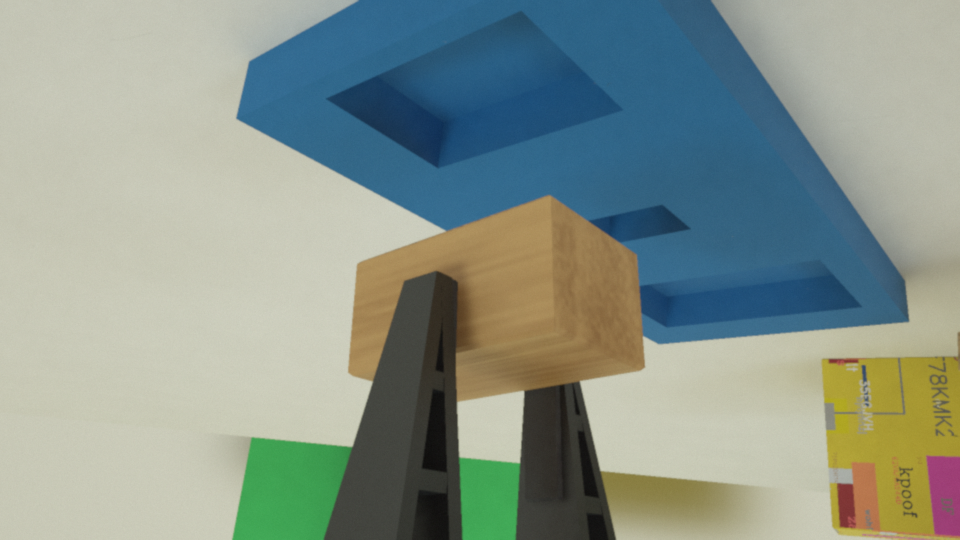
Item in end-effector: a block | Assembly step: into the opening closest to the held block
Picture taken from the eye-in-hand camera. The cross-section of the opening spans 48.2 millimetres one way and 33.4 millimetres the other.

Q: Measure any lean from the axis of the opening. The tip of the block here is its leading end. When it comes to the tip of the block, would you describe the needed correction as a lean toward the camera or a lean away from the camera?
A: Toward
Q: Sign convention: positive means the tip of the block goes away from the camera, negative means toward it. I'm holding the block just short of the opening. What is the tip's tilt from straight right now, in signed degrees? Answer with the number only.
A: 3
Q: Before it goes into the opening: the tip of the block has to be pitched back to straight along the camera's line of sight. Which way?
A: Toward the lens
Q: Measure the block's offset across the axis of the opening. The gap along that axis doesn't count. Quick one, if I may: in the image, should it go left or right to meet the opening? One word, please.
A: left
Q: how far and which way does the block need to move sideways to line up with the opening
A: 6.8 mm left
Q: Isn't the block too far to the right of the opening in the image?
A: Yes
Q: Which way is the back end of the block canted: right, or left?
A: It's canted right.
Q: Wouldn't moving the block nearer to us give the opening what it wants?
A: No
